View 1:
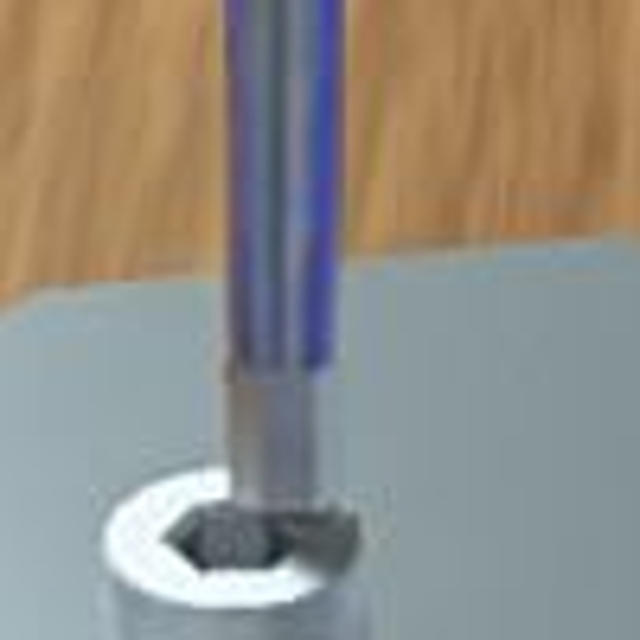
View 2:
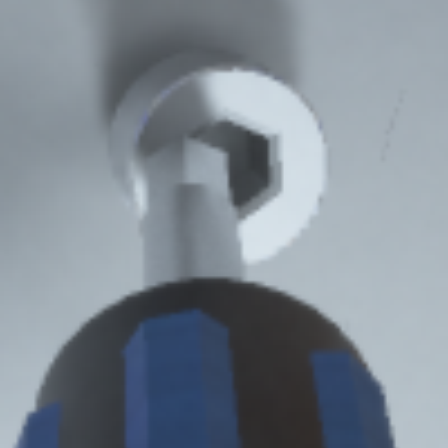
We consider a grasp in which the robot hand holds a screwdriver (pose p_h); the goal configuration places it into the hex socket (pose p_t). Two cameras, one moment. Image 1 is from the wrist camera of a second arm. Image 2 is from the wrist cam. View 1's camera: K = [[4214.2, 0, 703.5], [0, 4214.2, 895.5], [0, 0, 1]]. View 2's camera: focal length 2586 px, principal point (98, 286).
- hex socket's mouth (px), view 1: (235, 536)
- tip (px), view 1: (284, 505)
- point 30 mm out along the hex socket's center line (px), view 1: (221, 123)
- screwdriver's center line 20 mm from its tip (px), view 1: (284, 204)
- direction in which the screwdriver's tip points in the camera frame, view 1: [-0.04, 0.93, 0.37]
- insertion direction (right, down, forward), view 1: [-0.04, 0.79, 0.62]
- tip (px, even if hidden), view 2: (186, 175)
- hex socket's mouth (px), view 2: (229, 168)
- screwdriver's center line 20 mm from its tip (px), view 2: (195, 284)
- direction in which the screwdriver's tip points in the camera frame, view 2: [0.00, -0.45, 0.89]
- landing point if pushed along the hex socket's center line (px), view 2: (183, 172)
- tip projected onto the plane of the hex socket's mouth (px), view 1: (284, 518)
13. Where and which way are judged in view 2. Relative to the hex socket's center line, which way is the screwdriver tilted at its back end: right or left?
left
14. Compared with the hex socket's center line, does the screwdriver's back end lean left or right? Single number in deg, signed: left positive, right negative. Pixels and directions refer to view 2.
8.6
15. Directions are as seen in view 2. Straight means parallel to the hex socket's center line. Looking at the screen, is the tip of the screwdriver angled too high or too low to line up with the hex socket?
Too high
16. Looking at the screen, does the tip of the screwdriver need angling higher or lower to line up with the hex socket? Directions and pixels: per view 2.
Lower
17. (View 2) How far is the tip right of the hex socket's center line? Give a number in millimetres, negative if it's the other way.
-3.9
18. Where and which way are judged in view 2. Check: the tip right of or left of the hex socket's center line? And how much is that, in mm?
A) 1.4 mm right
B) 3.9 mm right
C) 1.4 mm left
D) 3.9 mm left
D
